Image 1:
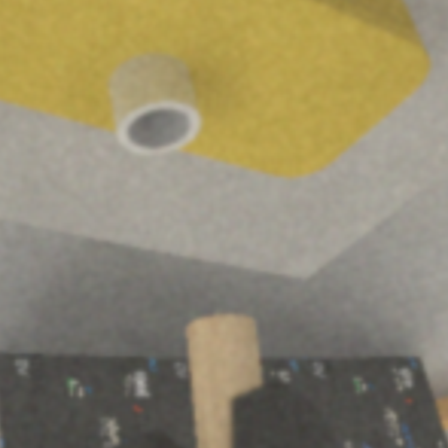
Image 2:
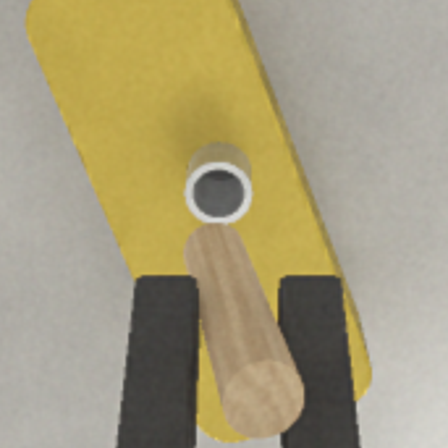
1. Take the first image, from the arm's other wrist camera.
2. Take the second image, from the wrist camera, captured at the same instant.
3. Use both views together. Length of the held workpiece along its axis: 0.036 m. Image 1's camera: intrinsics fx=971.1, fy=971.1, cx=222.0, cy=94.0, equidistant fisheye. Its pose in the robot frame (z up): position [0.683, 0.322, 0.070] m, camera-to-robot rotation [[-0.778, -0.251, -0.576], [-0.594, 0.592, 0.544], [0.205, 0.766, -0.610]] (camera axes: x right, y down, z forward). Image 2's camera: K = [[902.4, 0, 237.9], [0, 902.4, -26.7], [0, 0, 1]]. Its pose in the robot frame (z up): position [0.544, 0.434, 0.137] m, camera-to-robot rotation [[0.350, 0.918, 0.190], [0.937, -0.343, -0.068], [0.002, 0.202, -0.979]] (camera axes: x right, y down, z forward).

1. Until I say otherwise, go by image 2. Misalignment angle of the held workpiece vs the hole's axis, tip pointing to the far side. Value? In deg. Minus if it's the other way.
+5

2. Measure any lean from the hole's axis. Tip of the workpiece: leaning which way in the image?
Left

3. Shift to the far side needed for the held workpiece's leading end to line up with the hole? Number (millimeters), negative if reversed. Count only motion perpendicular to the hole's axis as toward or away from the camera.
+5

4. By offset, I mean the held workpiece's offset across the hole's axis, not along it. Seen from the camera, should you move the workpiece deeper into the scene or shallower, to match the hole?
Deeper
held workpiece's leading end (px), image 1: (220, 324)
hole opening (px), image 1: (159, 129)
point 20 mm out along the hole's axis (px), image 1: (184, 248)
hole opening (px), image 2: (218, 193)
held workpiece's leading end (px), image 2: (213, 251)
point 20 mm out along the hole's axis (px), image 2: (216, 249)
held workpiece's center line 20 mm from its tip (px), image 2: (237, 321)
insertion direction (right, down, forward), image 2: [0.00, -0.20, 0.98]
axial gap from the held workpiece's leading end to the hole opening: 30 mm
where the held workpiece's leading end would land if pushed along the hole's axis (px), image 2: (217, 166)
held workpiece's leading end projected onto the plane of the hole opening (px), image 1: (179, 143)
